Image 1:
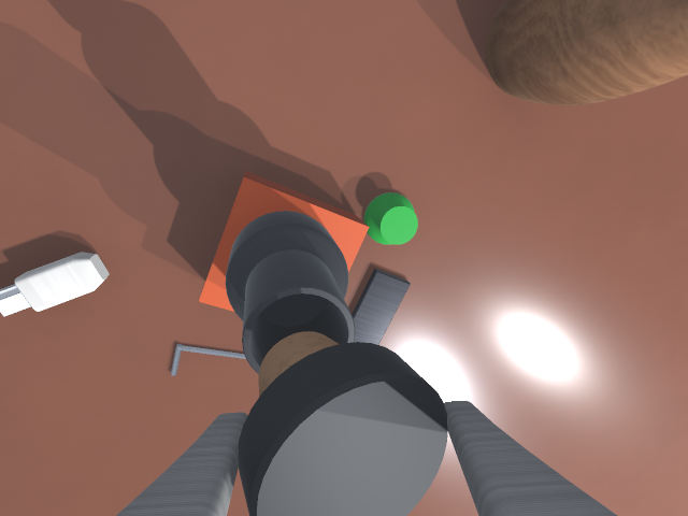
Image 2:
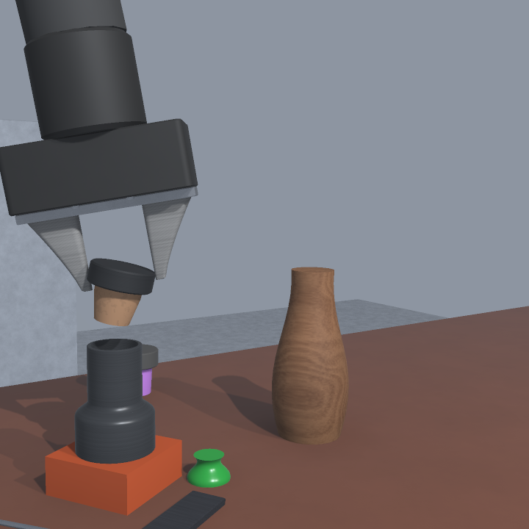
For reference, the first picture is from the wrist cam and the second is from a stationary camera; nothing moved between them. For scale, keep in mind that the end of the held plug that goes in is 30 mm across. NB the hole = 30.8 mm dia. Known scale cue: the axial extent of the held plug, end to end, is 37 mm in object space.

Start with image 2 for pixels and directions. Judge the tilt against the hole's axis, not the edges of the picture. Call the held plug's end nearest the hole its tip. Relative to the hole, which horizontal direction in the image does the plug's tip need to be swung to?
Right

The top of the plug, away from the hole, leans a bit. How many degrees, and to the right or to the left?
13° to the right

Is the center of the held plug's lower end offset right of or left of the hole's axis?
left

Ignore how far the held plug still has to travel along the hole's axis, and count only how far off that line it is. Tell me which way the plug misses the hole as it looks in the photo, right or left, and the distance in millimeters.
Left, 1.7 millimeters

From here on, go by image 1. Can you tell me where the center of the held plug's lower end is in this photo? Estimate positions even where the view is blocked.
(300, 369)

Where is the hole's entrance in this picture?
(300, 338)

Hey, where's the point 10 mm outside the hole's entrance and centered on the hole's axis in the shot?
(304, 357)

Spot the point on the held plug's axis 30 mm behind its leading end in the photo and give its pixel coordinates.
(347, 448)

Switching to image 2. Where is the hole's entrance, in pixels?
(114, 344)

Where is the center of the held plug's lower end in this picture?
(111, 320)

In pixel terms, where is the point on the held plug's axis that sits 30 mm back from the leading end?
(121, 276)

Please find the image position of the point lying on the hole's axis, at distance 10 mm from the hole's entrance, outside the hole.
(114, 329)

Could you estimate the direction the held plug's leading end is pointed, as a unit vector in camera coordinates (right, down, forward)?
[-0.23, 0.97, 0.10]

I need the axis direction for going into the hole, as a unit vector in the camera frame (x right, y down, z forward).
[-0.01, 0.99, 0.12]

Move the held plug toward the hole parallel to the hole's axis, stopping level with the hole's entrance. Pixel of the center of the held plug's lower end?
(111, 344)

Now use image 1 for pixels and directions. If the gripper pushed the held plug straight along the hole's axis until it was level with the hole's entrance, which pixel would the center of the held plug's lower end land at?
(295, 339)
